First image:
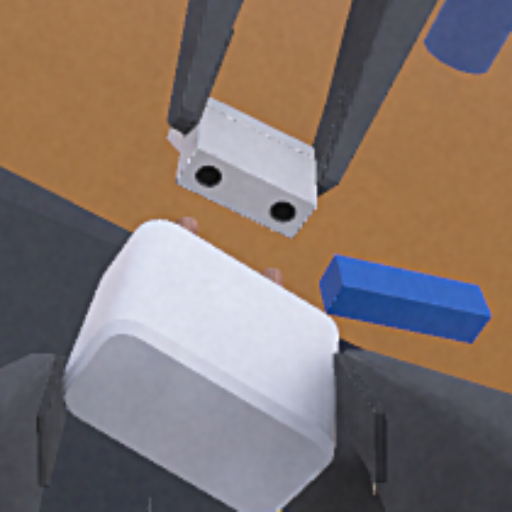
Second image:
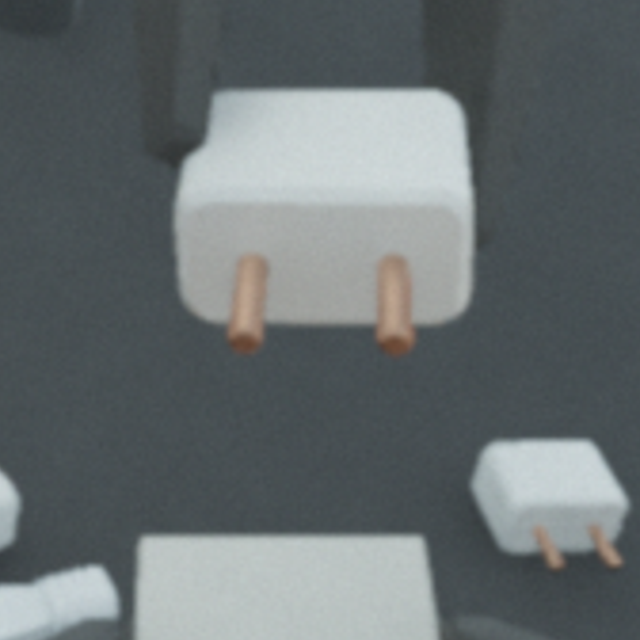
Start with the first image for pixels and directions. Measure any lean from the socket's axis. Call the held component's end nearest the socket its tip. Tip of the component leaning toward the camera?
No

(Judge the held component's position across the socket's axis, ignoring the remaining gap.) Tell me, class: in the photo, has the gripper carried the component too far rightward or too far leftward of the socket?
It has carried it too far leftward.

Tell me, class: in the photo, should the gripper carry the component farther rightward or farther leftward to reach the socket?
It should carry it farther rightward.

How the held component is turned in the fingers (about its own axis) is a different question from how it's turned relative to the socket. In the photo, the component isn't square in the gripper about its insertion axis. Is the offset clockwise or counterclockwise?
Clockwise

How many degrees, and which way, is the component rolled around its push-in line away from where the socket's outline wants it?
3° clockwise.

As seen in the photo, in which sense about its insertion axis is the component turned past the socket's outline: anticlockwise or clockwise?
clockwise

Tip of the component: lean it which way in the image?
Left

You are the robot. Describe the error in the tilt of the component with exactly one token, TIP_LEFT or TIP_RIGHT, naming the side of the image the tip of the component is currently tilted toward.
TIP_RIGHT

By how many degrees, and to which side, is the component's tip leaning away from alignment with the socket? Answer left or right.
4 degrees, right

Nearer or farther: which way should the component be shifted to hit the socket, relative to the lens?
Farther
